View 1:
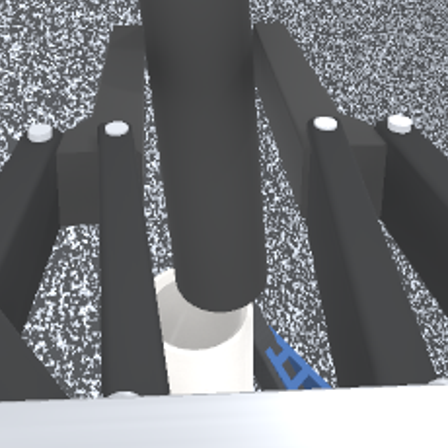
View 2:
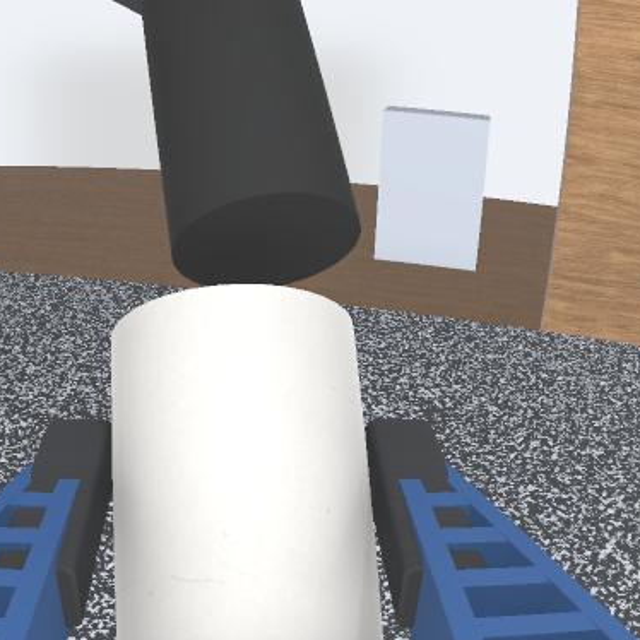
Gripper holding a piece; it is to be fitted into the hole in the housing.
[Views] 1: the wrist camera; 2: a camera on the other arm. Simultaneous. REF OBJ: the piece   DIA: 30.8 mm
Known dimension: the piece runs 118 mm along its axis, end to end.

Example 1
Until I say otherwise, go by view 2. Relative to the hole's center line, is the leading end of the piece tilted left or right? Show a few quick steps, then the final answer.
Leading end at (267,245)
50 mm back along its center line: (224,26)
If it were straight, that would be at (248,24)
The difference has a component of 24.1 px left
At about 5.22 px/mm, that's 24.1 / 5.22 = 4.6 mm
Its tail end leans asin(4.6 / 50) = 5° that way, so its leading end points right
Final answer: Right

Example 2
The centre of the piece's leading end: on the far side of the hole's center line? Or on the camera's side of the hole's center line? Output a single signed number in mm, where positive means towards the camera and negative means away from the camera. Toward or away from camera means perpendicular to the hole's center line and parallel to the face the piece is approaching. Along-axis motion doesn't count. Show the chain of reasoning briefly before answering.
View 2: leading end at (267,245), hole at (232,338)
View 1: leading end at (221,273), hole at (194,306)
Let g be the gap along the axis, d the offset away from view 2's camera, and s the offset to the right in view 2
s ≈ 6.5 mm
In view 2 it looks 14.6 mm out along the axis: 0.92 g - 0.39 d + 0.01 s = 14.6
In view 1 it looks 9.5 mm out along the axis: 0.72 g + 0.49 d + 0.5 s = 9.5
Solving: g = 13.1 mm, d = -6.4 mm
Final answer: +6.4

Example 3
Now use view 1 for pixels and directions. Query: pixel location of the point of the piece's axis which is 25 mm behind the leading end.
(215,213)

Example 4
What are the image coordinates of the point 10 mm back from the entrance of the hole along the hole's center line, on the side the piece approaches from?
(194,282)

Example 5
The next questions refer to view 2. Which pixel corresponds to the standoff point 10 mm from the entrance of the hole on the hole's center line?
(229,283)

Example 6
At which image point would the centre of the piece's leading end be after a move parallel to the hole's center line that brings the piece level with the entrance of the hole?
(272,319)

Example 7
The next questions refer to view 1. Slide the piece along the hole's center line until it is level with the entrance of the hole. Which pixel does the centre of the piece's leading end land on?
(221,304)

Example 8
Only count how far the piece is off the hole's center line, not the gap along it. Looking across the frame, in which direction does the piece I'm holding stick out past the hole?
To the right.

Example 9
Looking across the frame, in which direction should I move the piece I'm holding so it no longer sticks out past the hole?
To the left.
